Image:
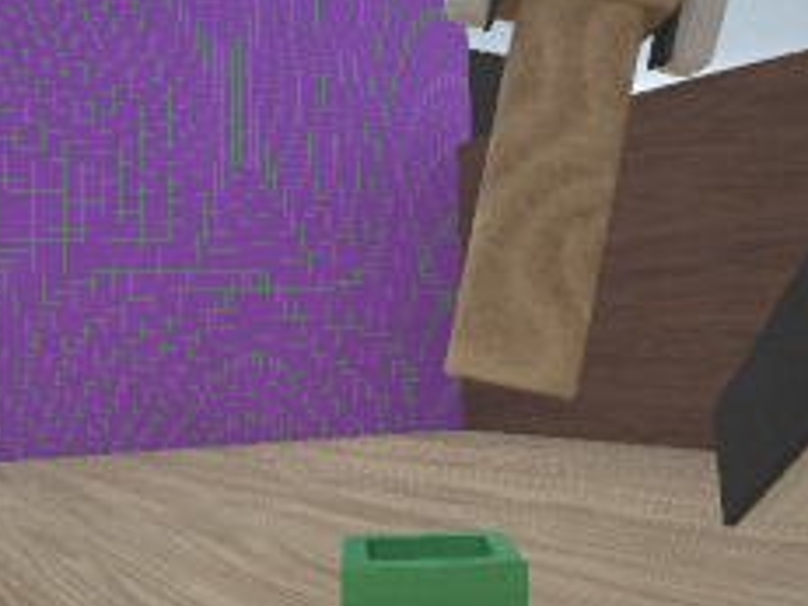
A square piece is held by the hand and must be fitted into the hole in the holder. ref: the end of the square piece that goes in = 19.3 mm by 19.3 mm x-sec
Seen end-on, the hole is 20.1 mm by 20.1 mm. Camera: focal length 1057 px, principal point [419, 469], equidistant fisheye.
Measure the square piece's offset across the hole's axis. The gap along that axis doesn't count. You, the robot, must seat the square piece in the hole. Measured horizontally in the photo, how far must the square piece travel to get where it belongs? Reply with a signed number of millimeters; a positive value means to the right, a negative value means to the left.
-12.8 mm
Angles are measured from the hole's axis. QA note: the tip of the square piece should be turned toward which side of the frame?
Right
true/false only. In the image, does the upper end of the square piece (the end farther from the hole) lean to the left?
false
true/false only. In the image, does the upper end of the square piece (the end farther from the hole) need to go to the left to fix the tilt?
true
